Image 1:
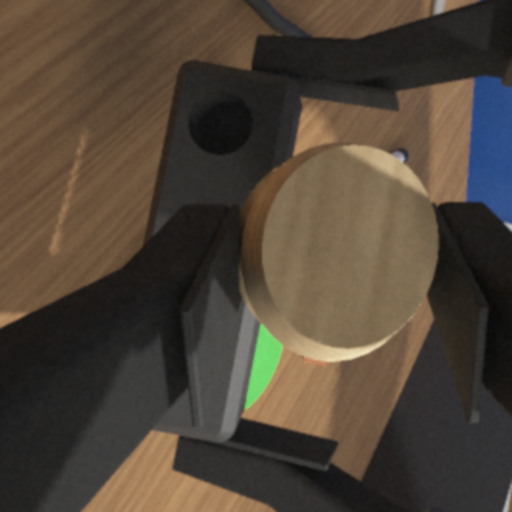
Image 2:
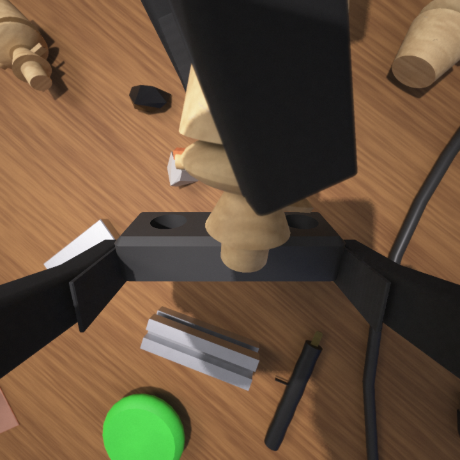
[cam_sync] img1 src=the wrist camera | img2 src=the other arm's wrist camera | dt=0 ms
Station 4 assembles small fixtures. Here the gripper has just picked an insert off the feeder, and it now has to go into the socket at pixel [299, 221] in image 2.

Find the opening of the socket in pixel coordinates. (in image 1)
[220, 122]
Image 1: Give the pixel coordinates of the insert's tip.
[325, 253]
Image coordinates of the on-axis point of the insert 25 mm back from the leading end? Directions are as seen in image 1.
[334, 250]
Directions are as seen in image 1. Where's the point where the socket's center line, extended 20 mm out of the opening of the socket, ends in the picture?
[196, 101]
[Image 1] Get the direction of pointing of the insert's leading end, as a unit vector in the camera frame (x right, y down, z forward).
[-0.08, 0.11, 0.99]
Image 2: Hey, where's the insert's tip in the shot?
[243, 258]
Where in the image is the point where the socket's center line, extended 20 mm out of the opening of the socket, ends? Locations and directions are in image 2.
[307, 165]
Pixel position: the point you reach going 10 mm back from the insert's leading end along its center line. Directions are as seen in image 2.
[247, 225]
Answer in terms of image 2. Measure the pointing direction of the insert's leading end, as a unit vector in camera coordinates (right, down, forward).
[-0.07, 0.87, 0.49]
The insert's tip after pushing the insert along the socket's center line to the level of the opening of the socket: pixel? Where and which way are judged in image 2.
[243, 260]
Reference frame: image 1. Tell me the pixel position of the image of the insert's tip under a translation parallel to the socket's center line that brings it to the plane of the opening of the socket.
[325, 252]
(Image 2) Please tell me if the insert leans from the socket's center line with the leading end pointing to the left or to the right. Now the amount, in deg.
4.7° left
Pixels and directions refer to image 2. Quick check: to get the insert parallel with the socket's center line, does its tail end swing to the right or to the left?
Left
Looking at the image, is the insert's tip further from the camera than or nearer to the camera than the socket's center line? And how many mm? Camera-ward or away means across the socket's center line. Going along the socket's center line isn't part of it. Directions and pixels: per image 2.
30 mm nearer
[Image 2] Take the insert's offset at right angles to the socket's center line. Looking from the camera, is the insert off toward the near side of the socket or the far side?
Near side
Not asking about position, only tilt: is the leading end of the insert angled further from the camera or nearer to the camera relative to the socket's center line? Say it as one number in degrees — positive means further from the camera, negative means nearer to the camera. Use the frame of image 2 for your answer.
2.3
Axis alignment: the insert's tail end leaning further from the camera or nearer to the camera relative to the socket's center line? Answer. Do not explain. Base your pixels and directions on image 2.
Nearer
